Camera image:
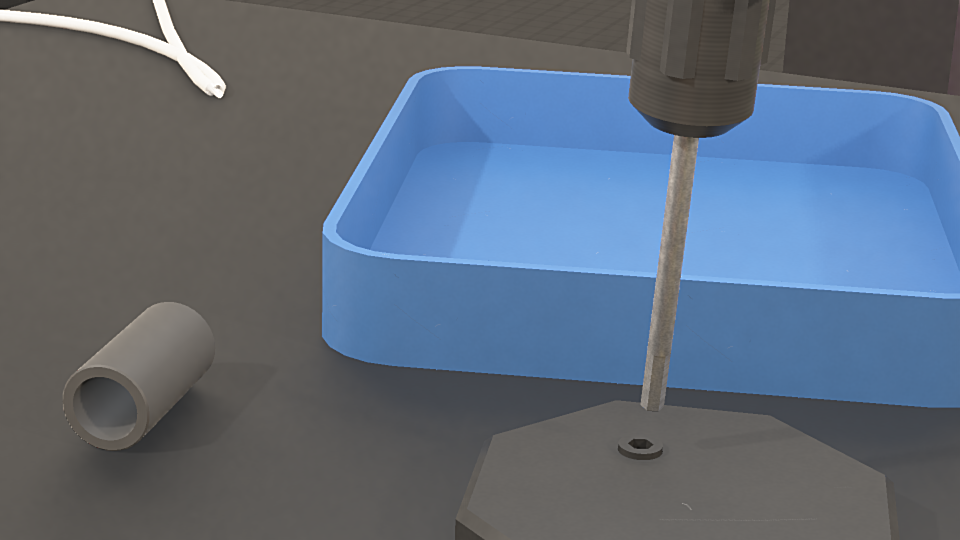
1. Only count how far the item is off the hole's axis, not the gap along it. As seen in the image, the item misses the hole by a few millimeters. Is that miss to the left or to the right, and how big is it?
To the right, 1.4 mm
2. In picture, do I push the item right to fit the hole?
No
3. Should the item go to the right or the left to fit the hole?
It should go to the left.
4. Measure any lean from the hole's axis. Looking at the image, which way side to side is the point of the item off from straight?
Left
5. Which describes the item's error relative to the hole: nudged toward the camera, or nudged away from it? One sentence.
It's nudged toward the camera.
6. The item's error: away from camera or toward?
Toward the camera.
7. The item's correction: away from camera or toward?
Away from the camera.
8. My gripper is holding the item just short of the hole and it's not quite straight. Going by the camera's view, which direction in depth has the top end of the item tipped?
Toward the camera
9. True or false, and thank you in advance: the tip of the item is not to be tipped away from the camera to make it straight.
True
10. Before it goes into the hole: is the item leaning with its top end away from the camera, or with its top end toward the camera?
toward
